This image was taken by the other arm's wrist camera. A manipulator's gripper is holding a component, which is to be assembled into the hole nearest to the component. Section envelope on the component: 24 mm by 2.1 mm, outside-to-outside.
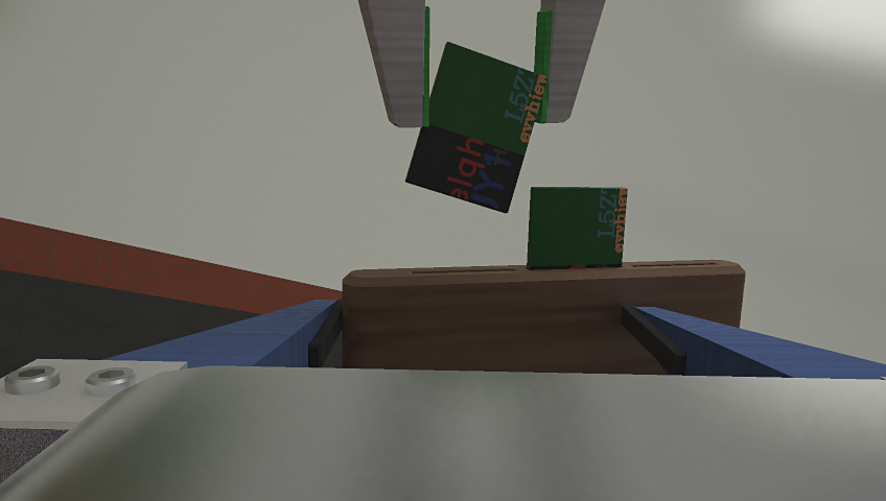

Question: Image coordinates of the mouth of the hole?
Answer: (465, 270)
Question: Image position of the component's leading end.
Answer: (456, 197)
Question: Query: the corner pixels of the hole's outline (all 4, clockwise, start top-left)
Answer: (411, 271), (513, 268), (516, 270), (414, 273)
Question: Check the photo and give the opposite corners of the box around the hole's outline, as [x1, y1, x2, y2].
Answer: [411, 268, 516, 273]
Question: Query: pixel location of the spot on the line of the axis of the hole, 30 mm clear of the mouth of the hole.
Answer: (469, 138)
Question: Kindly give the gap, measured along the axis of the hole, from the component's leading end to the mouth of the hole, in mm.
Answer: 17 mm
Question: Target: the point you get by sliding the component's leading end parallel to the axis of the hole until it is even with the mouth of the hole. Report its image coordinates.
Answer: (454, 271)
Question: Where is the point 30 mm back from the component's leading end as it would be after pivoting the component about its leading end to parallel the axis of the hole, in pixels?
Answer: (460, 58)
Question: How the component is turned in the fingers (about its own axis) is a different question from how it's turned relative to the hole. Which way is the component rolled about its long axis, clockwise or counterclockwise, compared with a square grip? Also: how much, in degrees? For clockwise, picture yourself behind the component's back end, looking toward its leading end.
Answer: Clockwise, 11 degrees
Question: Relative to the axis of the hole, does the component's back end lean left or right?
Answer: Right
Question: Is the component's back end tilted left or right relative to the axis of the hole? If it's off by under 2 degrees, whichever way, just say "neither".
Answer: Right
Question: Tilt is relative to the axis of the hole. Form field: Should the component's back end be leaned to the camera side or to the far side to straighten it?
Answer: The back end should be leaned 11° to the camera side.
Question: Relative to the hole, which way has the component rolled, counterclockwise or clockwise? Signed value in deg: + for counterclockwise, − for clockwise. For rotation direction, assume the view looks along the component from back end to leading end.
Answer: -6
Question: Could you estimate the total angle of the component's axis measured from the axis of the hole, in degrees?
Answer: 18 degrees
